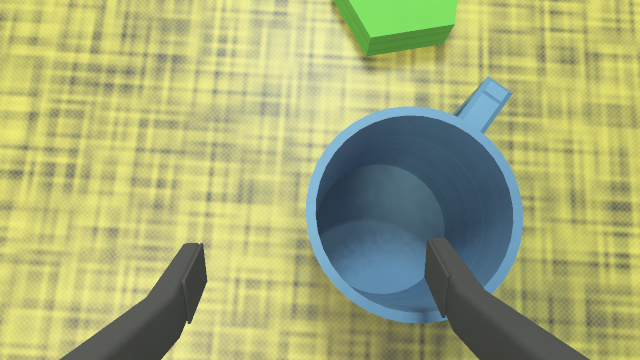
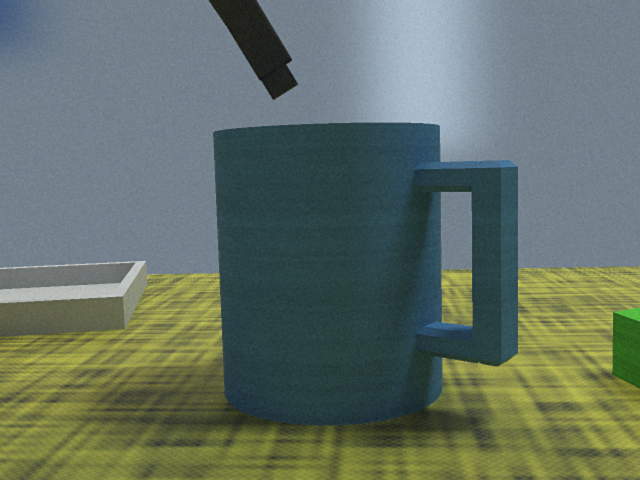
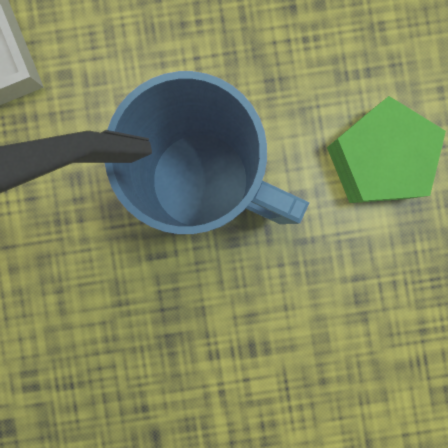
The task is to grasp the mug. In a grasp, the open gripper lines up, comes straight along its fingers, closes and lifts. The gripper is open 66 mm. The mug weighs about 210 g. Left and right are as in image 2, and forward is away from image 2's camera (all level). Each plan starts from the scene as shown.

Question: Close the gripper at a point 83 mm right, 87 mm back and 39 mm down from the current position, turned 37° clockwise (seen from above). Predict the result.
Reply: The fingers miss it, and close on air.

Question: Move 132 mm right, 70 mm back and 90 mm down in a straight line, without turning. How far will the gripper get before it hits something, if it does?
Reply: About 49 mm

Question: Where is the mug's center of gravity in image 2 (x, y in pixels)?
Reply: (344, 279)

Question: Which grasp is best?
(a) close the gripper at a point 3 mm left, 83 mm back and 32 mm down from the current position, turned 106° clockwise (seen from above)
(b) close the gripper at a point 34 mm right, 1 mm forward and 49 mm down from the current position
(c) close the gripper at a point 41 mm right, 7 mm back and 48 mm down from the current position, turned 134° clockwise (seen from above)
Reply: (b)

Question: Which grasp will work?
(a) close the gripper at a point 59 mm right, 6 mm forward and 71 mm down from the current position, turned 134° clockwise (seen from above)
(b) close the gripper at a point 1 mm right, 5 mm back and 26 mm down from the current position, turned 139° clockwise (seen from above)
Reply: (b)

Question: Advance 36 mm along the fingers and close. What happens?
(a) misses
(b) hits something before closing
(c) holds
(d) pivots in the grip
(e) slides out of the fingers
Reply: c

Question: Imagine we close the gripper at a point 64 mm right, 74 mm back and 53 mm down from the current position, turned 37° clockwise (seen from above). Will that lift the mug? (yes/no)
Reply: yes

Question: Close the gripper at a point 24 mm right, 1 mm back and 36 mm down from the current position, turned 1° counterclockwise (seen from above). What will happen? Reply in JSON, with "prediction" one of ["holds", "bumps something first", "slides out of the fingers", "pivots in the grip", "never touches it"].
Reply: {"prediction": "holds"}

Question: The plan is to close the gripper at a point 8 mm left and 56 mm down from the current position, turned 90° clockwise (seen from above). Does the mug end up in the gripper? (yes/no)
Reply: no

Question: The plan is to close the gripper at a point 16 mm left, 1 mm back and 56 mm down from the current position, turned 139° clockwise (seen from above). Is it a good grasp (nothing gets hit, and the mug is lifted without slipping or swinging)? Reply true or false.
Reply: true

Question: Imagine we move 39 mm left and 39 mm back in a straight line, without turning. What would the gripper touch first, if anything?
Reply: Nothing

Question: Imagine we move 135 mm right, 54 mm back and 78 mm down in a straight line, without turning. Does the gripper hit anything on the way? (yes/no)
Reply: yes
